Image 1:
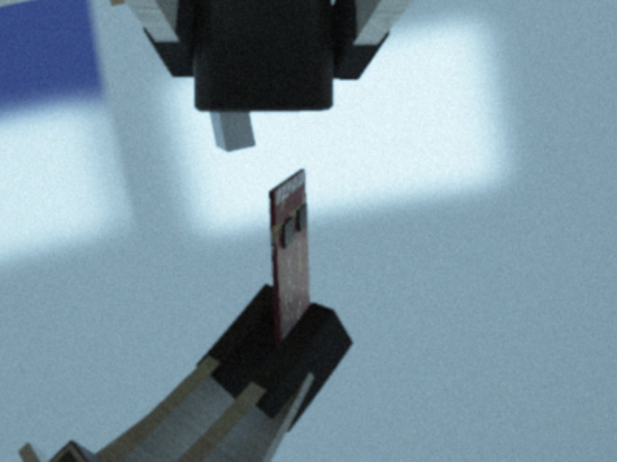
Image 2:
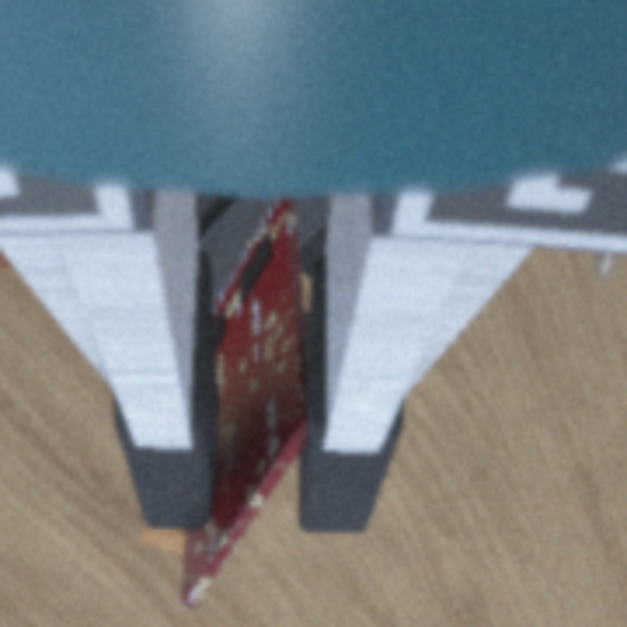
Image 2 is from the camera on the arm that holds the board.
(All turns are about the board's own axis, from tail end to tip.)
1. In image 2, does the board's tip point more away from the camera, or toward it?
away

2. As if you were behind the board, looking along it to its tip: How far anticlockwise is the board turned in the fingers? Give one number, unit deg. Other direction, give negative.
-26

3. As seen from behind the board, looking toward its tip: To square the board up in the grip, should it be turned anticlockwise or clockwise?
anticlockwise

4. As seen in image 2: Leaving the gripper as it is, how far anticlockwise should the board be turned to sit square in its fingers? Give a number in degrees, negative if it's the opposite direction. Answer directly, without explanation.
26

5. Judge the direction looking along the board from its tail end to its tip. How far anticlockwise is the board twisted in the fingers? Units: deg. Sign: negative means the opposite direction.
-26
